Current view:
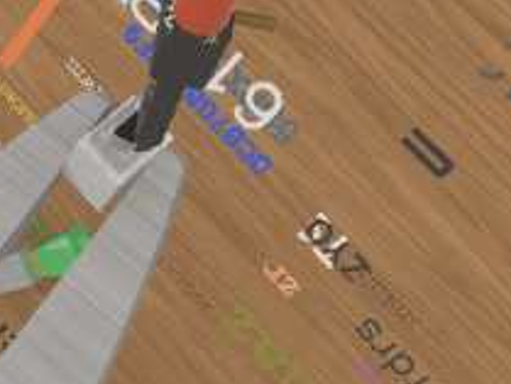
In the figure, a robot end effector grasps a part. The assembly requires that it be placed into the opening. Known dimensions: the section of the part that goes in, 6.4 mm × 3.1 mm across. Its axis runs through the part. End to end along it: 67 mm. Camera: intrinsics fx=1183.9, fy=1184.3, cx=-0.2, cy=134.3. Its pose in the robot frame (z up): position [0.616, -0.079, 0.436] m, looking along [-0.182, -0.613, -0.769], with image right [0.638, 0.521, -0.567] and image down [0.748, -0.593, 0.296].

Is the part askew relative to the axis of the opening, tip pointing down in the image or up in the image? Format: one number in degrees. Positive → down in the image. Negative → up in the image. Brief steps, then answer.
Tip at (145, 137)
30 mm back along its center line: (179, 54)
If it were straight, that would be at (194, 69)
The difference has a component of 15.0 px up in the image
At about 6.27 px/mm, that's 15.0 / 6.27 = 2.4 mm
Its back end leans asin(2.4 / 30) = 5° that way, so its tip points down in the image
So: 5
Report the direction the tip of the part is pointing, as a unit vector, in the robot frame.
[0.11, -0.83, -0.55]
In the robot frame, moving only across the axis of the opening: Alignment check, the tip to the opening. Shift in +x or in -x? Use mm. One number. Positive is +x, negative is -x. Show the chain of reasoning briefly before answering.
Move right ≈ -1.1 mm, along [0.64, 0.42, -0.64]
Move down in the image ≈ -2.8 mm, along [0.77, -0.35, 0.54]
x: -1.1 × 0.64 + -2.8 × 0.77 = -2.9 mm
So: -2.9
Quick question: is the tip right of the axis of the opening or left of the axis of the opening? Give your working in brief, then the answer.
Tip at (145, 137), opening at (135, 127)
Gap along the axis ≈ 2.7 mm
Pushed straight in, it lands at (141, 142)
Its miss has a component of 6.3 px right
Scale that way ≈ 5.66 px/mm
Offset = 6.3 / 5.66 = 1.1 mm
So: right
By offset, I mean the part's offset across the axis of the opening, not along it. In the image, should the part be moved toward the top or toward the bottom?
Top
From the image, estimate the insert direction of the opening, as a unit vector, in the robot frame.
[0.00, -0.84, -0.55]
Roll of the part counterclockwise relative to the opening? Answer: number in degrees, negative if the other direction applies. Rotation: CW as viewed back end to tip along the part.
36
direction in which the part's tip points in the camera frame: [-0.05, 0.41, 0.91]
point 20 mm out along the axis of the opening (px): (164, 84)
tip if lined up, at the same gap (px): (138, 122)
